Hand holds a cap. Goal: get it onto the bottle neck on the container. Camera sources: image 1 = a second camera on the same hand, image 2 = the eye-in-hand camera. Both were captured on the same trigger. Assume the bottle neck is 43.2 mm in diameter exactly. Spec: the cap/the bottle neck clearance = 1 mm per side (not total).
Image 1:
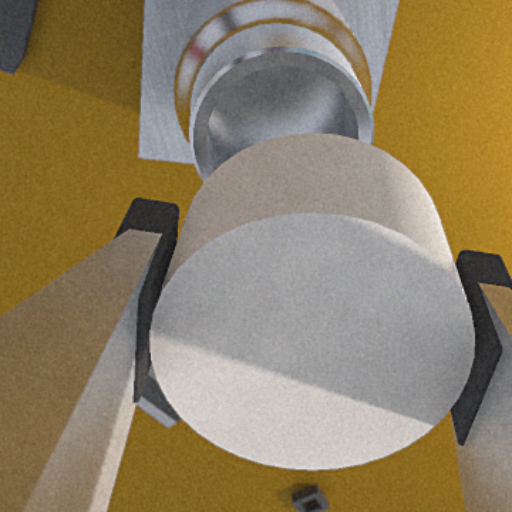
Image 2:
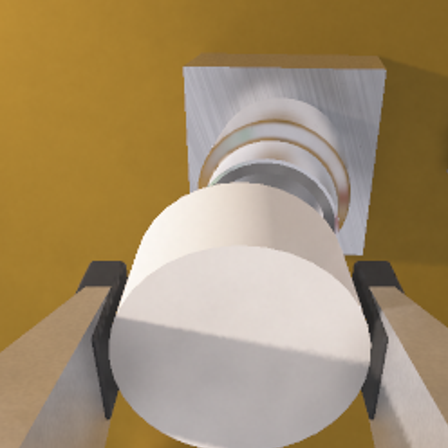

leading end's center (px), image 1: (312, 256)
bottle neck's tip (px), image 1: (283, 142)
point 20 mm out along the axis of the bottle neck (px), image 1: (291, 180)
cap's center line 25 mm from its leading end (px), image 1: (312, 337)
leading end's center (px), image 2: (239, 282)
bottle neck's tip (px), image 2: (265, 230)
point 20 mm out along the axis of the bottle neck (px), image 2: (259, 260)
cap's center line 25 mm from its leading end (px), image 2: (239, 346)
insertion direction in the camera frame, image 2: [0.12, -0.52, 0.84]
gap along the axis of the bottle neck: 42 mm
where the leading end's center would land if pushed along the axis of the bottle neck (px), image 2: (257, 214)
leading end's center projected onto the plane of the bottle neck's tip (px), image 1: (291, 162)

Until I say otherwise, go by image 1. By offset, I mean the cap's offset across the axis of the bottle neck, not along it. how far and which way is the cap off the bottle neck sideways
1 mm right

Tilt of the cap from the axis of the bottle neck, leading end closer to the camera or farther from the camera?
farther

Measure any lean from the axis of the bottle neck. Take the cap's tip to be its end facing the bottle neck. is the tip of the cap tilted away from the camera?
yes

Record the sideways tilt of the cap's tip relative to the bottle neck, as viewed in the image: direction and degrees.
Right, 6°

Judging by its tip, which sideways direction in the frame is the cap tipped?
Right

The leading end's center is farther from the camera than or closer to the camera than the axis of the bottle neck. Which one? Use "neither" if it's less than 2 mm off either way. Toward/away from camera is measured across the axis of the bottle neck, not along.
farther

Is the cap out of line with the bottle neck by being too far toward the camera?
No

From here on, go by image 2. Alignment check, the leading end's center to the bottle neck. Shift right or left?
right
